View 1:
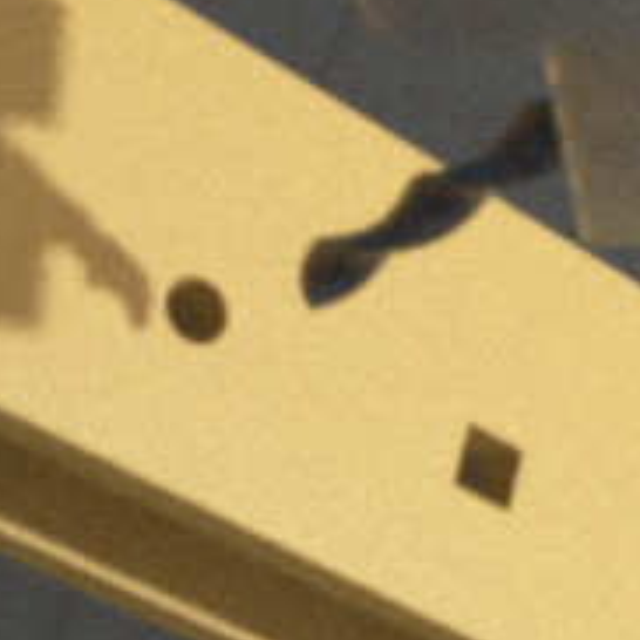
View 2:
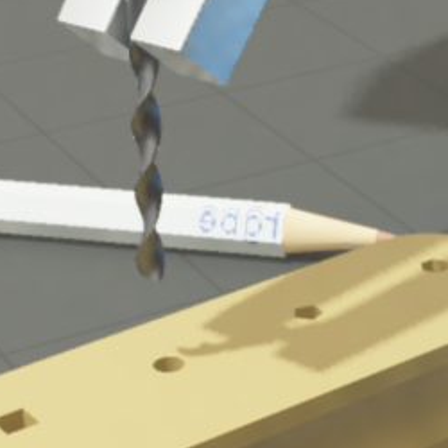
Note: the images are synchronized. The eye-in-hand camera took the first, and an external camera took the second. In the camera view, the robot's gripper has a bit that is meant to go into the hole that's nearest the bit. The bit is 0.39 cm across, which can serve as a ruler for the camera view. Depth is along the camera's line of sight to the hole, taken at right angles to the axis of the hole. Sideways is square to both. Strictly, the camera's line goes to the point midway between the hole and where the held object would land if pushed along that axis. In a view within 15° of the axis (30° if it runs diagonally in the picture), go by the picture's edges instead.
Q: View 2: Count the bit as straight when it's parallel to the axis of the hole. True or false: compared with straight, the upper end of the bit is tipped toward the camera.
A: True
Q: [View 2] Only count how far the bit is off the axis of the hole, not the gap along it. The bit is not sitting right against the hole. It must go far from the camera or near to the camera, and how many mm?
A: Near to the camera, by 1.6 mm.
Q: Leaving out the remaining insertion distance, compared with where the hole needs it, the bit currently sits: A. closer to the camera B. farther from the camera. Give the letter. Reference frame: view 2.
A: B
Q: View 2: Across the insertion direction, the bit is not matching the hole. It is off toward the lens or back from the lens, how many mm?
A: Back from the lens, 1.6 mm.
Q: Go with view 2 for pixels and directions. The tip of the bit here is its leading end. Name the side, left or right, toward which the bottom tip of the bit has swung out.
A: left
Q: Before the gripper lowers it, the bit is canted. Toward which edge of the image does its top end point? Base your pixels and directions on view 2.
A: Right
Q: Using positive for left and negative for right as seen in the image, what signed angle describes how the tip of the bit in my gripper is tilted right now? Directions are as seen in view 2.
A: 2°
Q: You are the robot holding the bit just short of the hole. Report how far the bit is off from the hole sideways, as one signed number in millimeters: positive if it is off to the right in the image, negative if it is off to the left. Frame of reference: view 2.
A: -1.5 mm
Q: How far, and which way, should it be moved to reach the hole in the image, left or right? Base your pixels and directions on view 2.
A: 1.5 mm right
